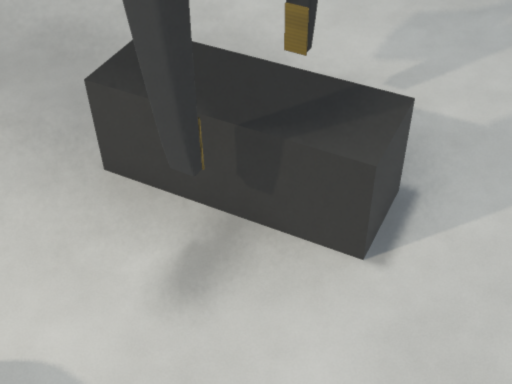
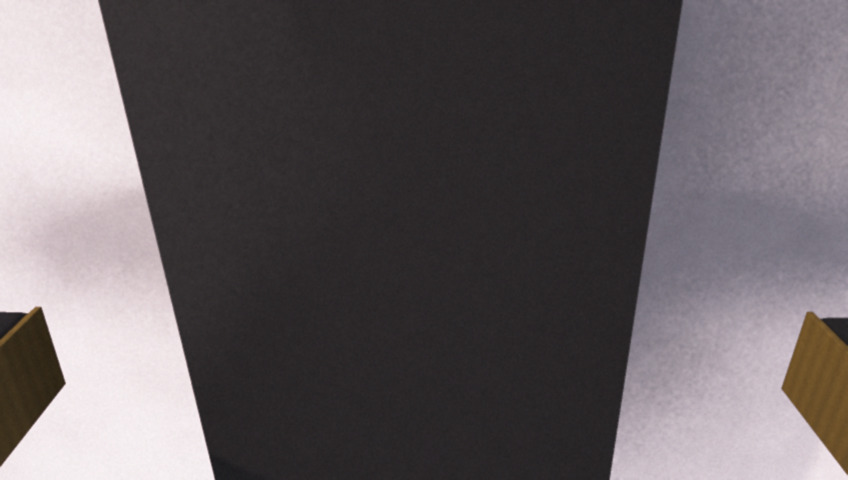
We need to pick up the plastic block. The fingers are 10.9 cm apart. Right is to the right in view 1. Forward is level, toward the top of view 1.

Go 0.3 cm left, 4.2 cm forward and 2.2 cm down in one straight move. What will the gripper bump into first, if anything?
The plastic block
